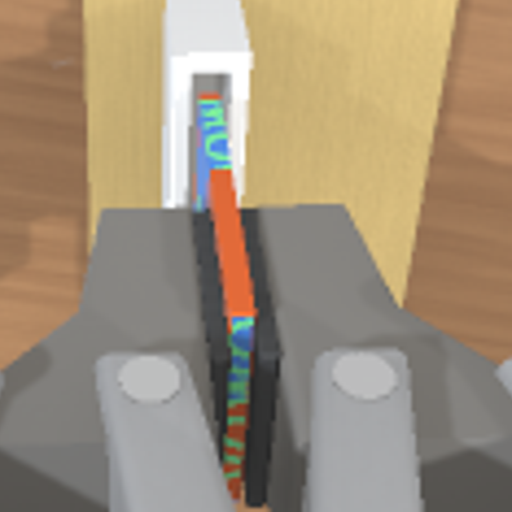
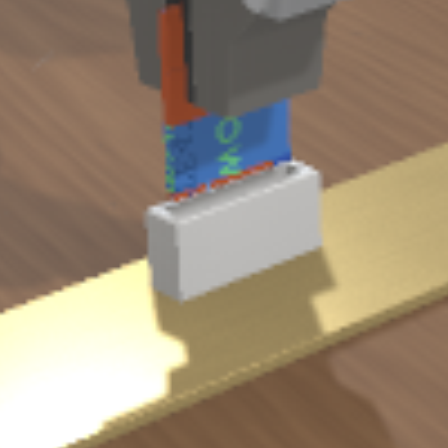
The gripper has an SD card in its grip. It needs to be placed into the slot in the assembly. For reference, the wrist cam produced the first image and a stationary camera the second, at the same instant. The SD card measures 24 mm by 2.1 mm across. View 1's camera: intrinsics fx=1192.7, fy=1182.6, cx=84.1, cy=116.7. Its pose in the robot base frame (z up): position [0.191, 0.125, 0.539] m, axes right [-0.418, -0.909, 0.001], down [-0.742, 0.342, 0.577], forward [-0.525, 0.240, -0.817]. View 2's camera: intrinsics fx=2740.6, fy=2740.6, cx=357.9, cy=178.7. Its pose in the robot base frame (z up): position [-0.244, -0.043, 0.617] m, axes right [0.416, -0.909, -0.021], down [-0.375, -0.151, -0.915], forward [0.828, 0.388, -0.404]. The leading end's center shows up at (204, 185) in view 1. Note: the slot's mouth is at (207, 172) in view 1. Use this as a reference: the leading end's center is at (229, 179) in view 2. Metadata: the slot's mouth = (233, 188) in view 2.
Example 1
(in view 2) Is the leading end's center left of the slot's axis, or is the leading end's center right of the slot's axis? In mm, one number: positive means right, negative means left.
-0.6

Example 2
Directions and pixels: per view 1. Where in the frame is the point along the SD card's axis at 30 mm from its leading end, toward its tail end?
(233, 397)

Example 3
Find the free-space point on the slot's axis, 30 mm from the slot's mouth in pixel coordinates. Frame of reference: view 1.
(236, 381)

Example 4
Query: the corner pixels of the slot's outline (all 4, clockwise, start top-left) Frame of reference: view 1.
(191, 72), (232, 71), (221, 261), (184, 262)

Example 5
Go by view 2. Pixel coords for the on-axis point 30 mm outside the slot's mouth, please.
(226, 14)

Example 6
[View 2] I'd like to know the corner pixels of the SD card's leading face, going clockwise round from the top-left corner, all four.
(167, 198), (282, 157), (290, 160), (175, 202)

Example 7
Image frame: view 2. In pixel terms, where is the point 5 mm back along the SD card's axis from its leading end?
(228, 151)

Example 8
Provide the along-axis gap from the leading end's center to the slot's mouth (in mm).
1.7 mm

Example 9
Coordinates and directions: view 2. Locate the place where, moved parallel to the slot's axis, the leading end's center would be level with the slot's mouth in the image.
(230, 189)

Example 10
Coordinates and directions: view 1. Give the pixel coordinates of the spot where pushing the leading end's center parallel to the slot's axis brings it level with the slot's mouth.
(203, 175)
